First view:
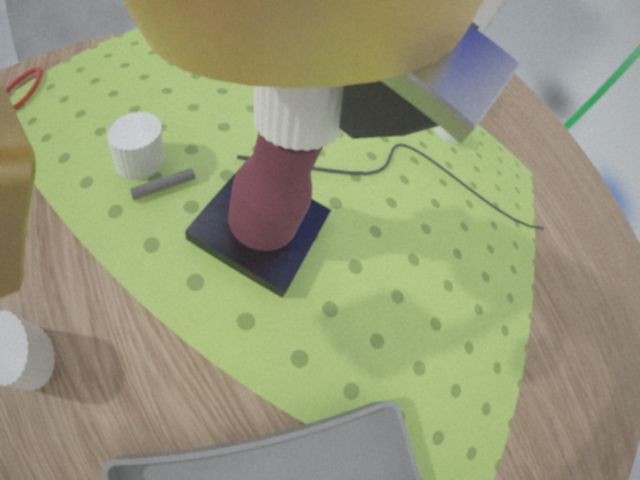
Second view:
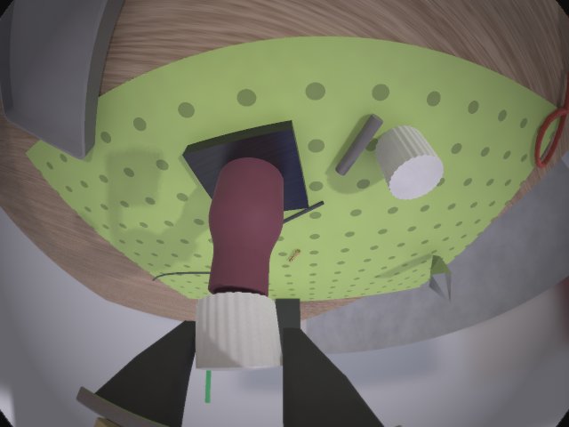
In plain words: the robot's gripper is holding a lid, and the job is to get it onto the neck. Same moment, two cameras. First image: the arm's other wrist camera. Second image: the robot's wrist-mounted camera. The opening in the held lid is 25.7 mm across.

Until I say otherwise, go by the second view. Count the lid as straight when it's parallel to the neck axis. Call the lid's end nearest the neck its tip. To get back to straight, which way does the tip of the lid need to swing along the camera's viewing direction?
Toward the camera

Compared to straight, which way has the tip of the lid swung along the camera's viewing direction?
Away from the camera
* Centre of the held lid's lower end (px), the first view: (298, 120)
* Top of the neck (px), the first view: (293, 130)
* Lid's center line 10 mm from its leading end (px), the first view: (302, 96)
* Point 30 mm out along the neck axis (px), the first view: (321, 59)
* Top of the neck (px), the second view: (237, 294)
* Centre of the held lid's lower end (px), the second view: (235, 307)
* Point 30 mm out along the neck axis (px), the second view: (233, 369)
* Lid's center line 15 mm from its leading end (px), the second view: (237, 344)
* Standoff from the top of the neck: 5.2 mm
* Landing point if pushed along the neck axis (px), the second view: (236, 294)
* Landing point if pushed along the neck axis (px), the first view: (294, 130)

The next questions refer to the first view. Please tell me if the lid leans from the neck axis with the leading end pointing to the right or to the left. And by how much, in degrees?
Right, 10 degrees

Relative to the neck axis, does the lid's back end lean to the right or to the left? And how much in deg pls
Left, 10 degrees
